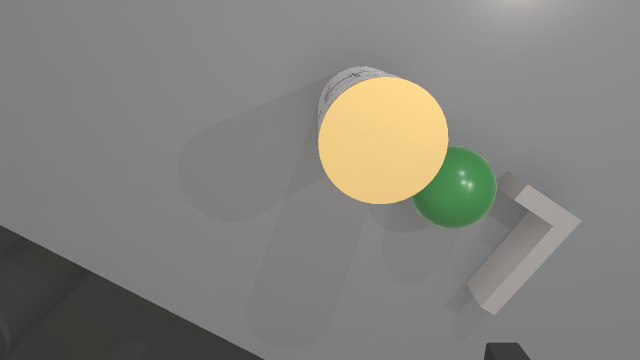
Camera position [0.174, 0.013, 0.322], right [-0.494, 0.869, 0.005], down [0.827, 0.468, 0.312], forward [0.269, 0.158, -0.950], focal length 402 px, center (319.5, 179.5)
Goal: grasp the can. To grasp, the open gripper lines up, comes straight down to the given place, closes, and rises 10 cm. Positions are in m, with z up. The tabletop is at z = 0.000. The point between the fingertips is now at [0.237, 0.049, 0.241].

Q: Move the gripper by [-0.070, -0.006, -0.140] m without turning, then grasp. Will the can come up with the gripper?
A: No

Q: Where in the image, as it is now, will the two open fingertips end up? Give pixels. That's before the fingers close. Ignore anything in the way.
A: [296, 65] and [451, 66]

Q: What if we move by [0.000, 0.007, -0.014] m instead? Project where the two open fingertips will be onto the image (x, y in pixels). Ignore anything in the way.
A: [192, 333] and [484, 333]
